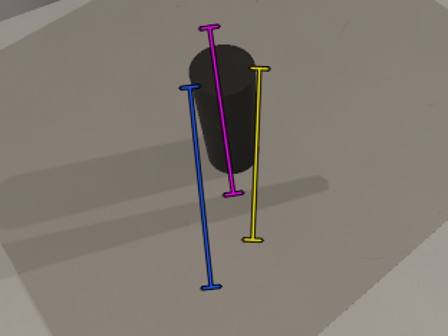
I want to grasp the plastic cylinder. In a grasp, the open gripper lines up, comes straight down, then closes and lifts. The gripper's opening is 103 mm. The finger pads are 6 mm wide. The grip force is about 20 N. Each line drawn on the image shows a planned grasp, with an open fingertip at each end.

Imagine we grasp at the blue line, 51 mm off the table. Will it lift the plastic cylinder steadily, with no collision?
No
